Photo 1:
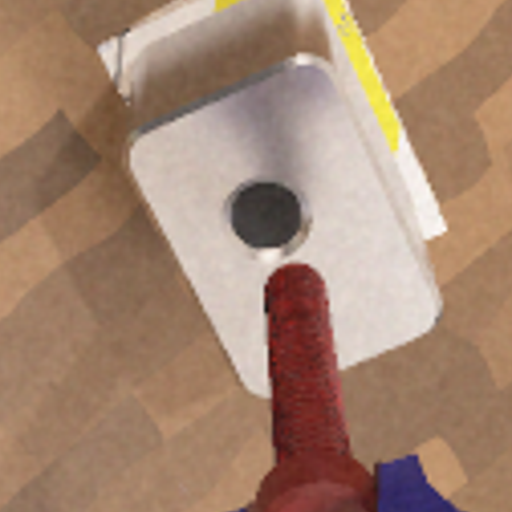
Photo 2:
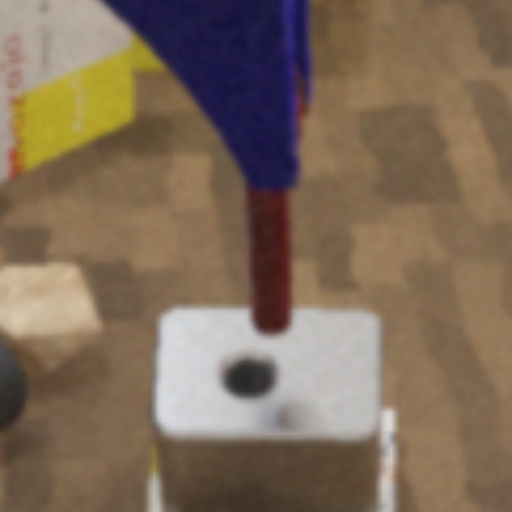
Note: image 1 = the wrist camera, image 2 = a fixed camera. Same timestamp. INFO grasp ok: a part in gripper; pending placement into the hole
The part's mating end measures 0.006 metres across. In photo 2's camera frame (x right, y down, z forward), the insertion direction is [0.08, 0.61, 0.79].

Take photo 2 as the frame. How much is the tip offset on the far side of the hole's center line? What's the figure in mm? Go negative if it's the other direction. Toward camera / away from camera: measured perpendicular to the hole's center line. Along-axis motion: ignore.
0.8
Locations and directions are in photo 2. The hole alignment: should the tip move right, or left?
Left
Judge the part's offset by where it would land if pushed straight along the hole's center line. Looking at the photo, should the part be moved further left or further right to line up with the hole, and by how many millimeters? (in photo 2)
Further left, 3.5 mm
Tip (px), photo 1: (295, 290)
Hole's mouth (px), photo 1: (266, 219)
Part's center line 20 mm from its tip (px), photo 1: (305, 387)
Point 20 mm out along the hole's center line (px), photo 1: (273, 303)
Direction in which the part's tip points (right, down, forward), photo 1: [-0.04, -0.45, 0.89]
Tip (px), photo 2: (271, 321)
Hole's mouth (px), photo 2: (248, 374)
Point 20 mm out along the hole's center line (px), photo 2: (244, 287)
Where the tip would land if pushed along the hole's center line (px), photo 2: (273, 368)
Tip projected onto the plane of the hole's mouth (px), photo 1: (290, 244)
